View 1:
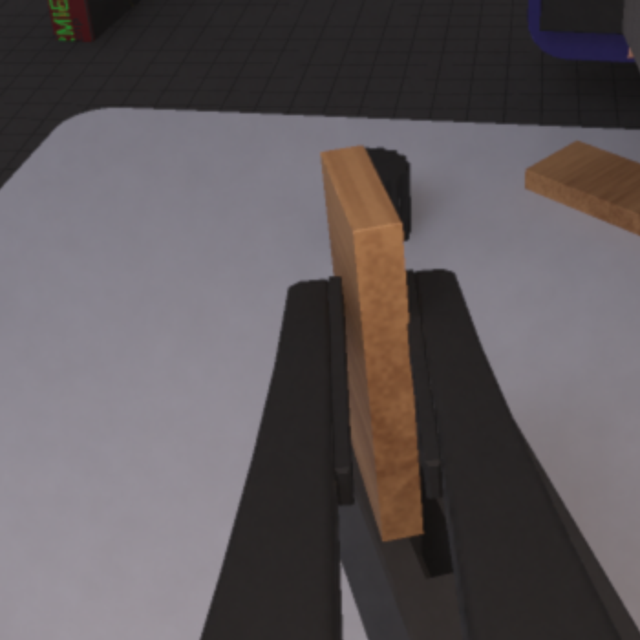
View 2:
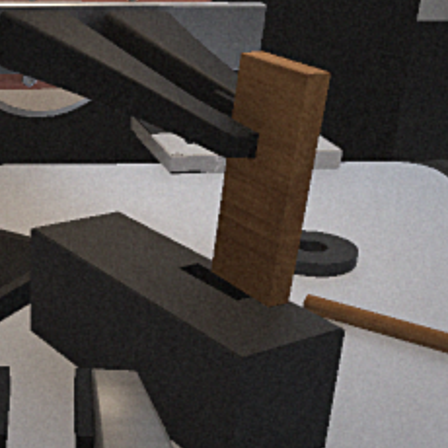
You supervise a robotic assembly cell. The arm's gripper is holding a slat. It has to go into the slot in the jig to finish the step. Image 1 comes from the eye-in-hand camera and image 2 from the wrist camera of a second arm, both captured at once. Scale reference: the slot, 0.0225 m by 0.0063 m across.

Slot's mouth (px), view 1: [422, 518]
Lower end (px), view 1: [385, 487]
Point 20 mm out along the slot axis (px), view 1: [421, 414]
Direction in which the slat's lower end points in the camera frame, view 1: [0.10, 0.82, 0.57]
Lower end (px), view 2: [248, 287]
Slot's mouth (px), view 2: [216, 281]
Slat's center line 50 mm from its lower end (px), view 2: [282, 71]
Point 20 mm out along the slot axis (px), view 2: [224, 201]
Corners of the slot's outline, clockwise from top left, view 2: [177, 267], [197, 263], [258, 295], [237, 300]
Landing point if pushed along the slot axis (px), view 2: [248, 289]
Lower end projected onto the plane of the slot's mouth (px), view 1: [385, 489]
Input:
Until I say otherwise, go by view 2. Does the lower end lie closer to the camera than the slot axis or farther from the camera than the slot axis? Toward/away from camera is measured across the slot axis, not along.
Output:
Closer
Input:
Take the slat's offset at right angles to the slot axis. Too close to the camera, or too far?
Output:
Too close.
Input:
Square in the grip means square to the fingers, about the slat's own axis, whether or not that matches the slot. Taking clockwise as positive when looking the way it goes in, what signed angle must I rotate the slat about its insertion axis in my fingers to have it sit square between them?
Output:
10°
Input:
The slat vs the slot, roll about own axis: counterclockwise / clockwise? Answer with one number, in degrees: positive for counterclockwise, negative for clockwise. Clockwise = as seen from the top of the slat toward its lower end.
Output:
-3
